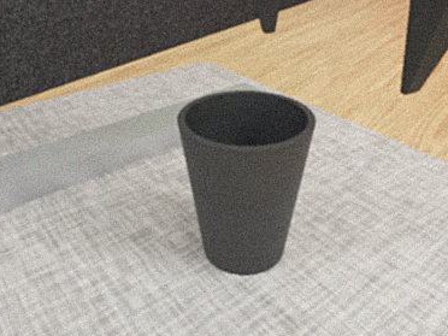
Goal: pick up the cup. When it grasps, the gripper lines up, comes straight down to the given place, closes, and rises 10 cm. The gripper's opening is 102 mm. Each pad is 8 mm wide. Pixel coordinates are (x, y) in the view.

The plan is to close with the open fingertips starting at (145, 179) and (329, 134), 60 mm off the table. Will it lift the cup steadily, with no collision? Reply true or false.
true
